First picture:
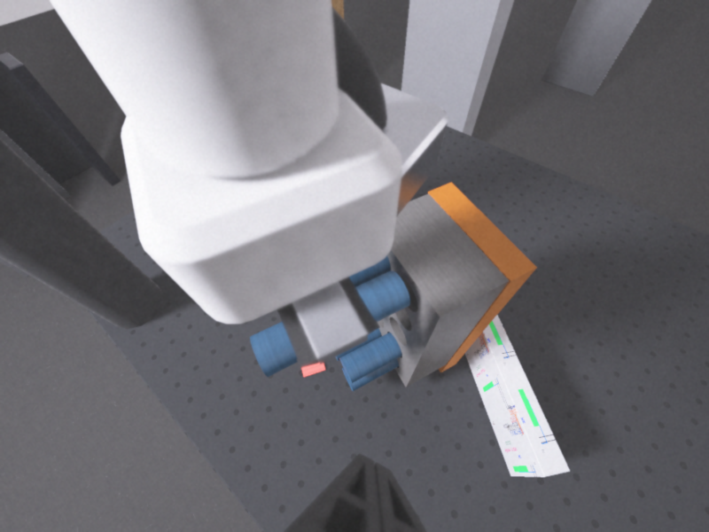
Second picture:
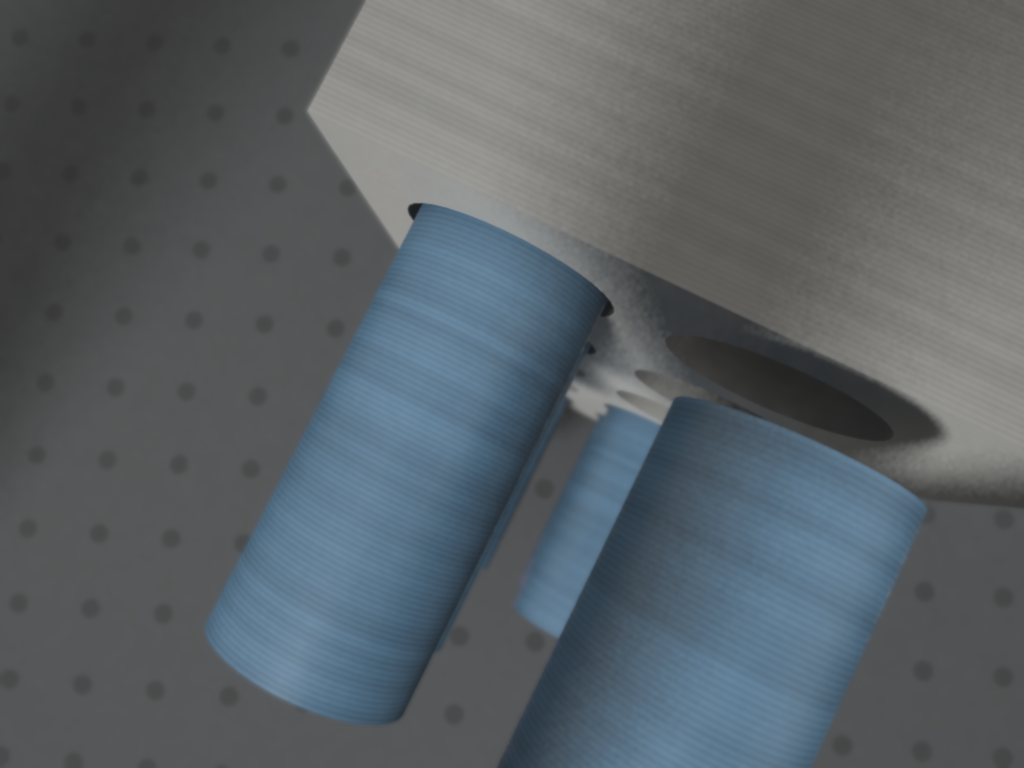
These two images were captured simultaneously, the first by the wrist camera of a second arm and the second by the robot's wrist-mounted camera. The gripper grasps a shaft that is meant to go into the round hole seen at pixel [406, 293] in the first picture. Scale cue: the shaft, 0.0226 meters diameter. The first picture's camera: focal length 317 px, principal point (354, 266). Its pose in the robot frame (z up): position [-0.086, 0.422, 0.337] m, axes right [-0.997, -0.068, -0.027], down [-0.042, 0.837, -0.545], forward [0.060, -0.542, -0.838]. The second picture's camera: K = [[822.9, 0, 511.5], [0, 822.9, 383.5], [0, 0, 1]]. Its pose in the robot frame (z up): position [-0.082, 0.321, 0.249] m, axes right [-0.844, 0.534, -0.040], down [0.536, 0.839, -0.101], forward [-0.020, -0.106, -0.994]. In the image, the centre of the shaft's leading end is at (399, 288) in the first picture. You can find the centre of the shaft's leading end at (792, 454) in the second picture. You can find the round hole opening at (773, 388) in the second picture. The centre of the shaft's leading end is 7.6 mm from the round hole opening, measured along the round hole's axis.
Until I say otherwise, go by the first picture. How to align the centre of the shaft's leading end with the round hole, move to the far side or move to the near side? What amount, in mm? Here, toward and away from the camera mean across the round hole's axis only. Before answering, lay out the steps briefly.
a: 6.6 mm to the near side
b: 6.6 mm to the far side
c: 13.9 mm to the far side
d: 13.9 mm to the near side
The first picture: tip at (399, 288), round hole at (406, 293)
The second picture: tip at (792, 454), round hole at (773, 388)
Let g be the gap along the axis, d the offset away from the first picture's camera, and s the offset downward in the first picture
s ≈ -4.8 mm
In the first picture it looks 2.4 mm out along the axis: 0.94 g + 0.34 d = 2.4
In the second picture it looks 3.8 mm across the axis (right is positive): -0.56 d + 0.83 s = 3.8
Solving: g = 7.6 mm, d = -13.9 mm
=> c
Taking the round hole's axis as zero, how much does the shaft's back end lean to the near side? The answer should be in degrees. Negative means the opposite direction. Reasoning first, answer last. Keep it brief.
If it were straight, the shaft would be seen about 71° from end-on
It's seen about 71° from end-on
Its back end leans 71 - 71 = 0°
=> 0
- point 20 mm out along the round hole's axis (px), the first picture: (378, 307)
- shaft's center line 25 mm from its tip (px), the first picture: (360, 307)
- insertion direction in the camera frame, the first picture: [0.89, -0.40, 0.23]
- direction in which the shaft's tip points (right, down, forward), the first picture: [0.89, -0.40, 0.23]
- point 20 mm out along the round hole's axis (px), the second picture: (692, 559)
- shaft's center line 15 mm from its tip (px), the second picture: (719, 610)
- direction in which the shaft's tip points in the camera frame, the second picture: [0.44, -0.89, 0.07]
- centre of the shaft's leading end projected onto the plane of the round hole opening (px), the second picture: (828, 377)
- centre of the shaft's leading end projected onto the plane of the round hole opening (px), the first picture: (410, 283)
